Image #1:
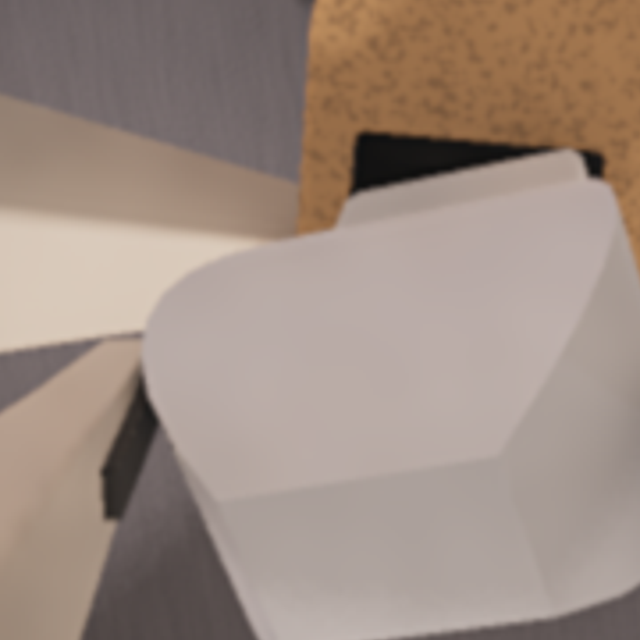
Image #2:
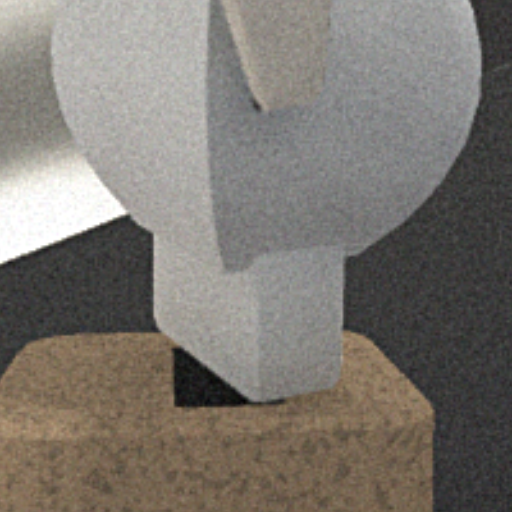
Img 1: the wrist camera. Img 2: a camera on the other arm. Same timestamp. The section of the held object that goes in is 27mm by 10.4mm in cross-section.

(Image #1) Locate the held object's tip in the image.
(474, 210)

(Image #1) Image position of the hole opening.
(476, 185)

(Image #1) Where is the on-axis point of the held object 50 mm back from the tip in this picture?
(389, 544)

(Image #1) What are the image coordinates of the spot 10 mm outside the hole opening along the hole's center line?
(476, 234)

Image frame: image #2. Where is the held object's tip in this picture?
(239, 354)

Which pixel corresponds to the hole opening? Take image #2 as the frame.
(222, 372)

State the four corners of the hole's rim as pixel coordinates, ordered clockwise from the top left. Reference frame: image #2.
(171, 346), (261, 344), (287, 405), (173, 408)

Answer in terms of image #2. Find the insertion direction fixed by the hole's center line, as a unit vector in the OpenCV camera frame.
[0.01, 0.99, 0.11]

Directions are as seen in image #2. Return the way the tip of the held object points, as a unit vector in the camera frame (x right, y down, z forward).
[-0.01, 0.97, 0.24]

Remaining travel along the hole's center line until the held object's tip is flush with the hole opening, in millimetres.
2 mm

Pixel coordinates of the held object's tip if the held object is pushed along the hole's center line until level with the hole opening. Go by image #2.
(240, 371)

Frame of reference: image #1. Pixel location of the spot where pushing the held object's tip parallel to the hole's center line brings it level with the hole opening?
(474, 201)

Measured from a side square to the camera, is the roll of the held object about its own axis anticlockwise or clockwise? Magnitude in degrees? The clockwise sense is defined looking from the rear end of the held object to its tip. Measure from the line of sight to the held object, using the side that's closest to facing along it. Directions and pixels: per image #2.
Anticlockwise, 28°

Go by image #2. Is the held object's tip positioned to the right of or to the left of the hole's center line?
Right

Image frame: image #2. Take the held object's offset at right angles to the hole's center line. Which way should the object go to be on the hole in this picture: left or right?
left

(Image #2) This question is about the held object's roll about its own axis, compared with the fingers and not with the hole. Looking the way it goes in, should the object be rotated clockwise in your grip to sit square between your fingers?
Yes

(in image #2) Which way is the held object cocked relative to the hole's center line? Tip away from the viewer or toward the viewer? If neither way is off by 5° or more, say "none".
Away

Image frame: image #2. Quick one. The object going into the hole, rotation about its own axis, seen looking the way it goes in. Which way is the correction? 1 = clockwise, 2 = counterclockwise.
1

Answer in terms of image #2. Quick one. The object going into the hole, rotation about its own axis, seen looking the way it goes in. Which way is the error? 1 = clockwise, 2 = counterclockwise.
2

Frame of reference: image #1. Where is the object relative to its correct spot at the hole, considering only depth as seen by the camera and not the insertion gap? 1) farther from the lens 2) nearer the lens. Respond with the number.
1

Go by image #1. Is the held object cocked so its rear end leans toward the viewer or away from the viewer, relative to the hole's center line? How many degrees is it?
Toward, 1°

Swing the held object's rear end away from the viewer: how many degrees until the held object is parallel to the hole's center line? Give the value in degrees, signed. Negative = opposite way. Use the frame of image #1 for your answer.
1
